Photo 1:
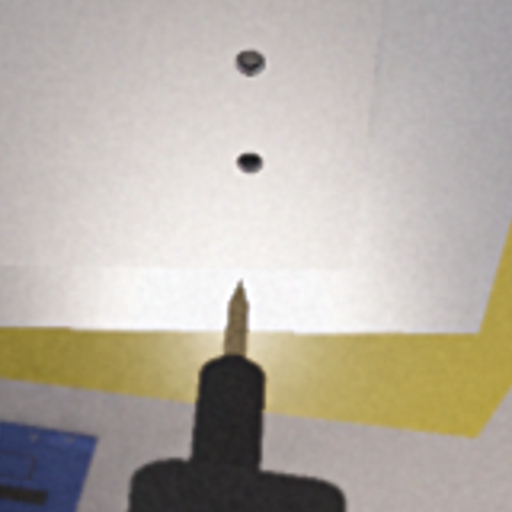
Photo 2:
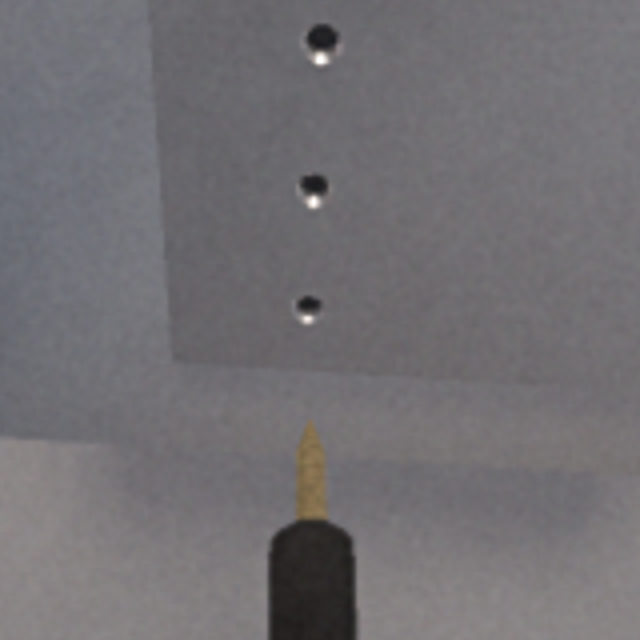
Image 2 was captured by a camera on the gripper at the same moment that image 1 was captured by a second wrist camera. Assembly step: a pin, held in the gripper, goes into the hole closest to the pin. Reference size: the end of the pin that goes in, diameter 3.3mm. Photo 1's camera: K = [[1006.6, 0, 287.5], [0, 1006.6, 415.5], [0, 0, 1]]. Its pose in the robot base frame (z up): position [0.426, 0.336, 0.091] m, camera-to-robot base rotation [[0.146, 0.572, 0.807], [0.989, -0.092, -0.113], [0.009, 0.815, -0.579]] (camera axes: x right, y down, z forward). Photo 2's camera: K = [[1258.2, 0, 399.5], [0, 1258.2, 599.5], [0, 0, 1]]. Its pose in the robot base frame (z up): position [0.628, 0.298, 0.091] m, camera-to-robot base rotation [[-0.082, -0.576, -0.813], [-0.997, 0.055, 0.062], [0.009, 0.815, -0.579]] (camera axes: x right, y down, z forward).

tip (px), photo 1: x=240, y=279
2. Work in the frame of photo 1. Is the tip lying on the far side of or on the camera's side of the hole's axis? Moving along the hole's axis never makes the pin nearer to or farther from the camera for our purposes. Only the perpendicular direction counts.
far side
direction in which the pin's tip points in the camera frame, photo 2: [-0.05, -0.82, 0.56]
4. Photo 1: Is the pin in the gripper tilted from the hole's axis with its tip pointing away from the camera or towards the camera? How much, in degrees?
away, 0.7°
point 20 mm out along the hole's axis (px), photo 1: x=248, y=143
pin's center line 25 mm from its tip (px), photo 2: x=312, y=608
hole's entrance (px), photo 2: x=314, y=190
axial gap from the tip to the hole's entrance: 4.5 cm
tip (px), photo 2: x=310, y=421
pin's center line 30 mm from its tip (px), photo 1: x=225, y=458
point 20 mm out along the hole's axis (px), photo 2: x=309, y=291
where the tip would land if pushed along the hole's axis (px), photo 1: x=245, y=79
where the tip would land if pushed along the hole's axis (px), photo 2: x=321, y=170
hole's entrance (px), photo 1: x=250, y=62
